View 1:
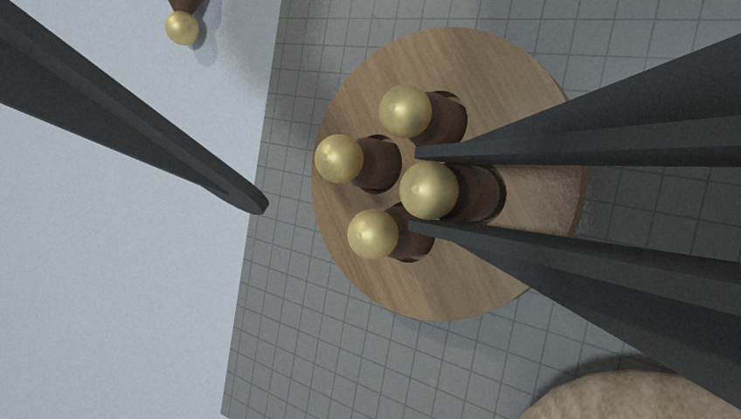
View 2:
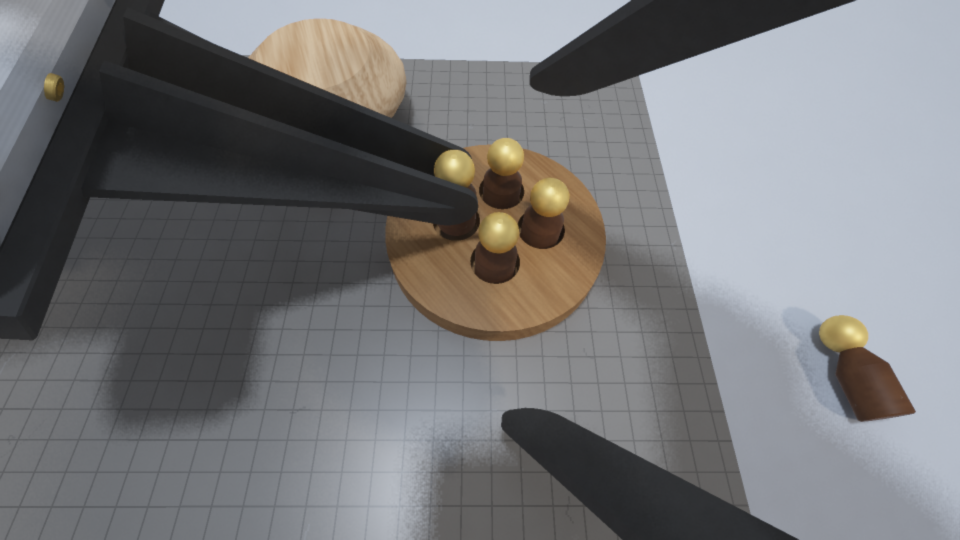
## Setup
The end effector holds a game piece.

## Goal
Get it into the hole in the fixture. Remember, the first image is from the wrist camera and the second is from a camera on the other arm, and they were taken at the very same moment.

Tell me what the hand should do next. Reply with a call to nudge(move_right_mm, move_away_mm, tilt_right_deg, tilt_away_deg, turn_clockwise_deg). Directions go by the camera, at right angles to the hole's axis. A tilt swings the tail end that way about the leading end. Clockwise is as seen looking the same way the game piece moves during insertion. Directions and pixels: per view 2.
nudge(0.0, 0.0, 0, 0, 0)
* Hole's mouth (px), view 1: [473, 193]
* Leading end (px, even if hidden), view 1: [473, 193]
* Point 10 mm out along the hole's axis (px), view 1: [459, 192]
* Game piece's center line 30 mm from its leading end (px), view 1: [425, 190]
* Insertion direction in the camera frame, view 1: [0.53, 0.00, 0.85]
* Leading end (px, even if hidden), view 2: [456, 220]
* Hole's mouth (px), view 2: [456, 220]
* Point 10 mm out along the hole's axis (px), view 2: [455, 204]
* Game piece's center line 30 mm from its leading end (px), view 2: [454, 167]
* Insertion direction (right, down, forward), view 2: [-0.03, 0.47, 0.88]
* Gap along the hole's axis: 0.2 mm
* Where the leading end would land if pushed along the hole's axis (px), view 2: [456, 220]
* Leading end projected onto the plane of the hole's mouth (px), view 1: [473, 193]
